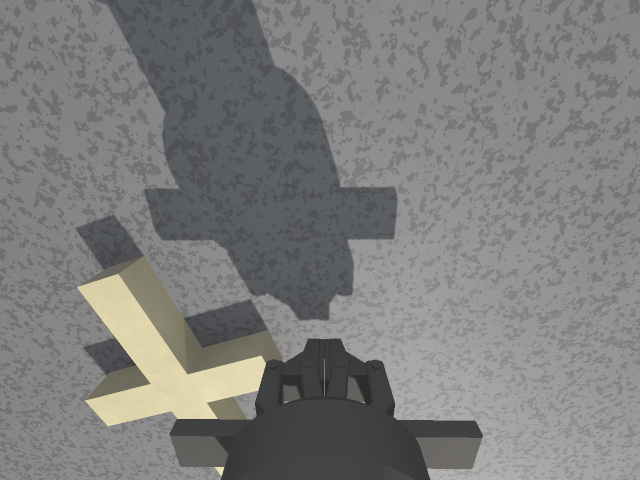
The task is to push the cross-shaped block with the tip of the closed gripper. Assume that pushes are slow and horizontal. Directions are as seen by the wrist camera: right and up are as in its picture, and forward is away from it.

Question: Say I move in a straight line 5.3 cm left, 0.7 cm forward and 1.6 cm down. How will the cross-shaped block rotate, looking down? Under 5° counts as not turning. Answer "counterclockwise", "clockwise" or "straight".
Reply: straight
